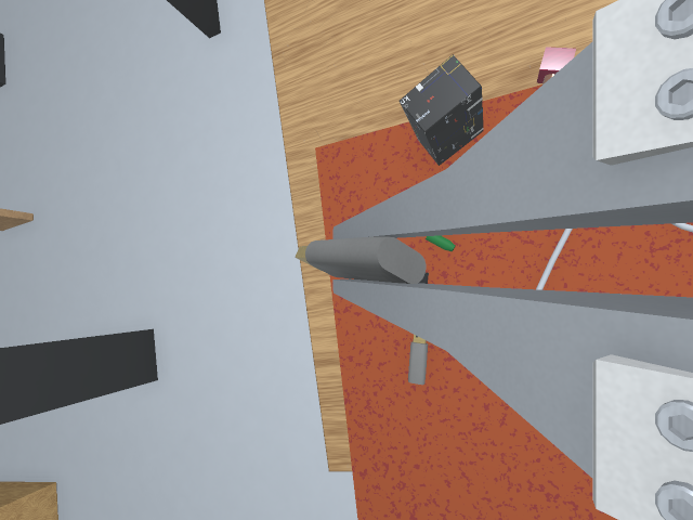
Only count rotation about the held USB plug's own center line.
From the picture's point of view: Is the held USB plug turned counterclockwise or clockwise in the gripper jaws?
Clockwise

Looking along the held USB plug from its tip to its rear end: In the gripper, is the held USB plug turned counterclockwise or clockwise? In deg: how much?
Counterclockwise, 25 deg

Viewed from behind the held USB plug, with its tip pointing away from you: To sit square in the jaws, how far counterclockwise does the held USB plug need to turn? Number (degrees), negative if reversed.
25

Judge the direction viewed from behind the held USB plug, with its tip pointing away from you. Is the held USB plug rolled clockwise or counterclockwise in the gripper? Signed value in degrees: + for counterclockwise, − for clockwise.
-25

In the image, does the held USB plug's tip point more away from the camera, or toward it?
Away
